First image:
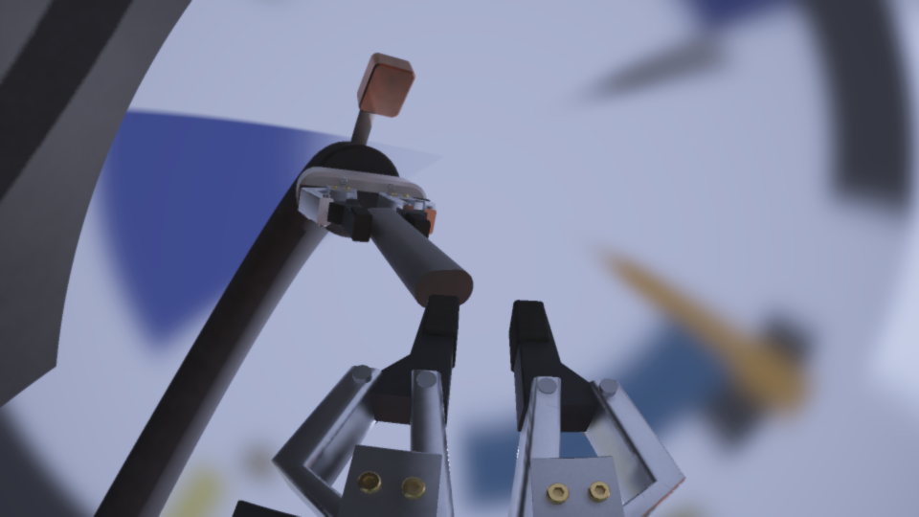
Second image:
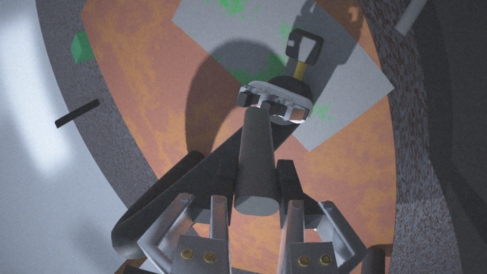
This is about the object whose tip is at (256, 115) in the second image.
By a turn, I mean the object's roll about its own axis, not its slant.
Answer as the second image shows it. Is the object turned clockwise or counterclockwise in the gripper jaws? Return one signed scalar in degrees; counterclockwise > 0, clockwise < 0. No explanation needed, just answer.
-5
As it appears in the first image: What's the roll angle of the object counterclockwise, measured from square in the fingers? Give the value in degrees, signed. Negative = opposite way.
5
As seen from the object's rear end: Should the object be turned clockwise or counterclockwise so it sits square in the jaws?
Counterclockwise
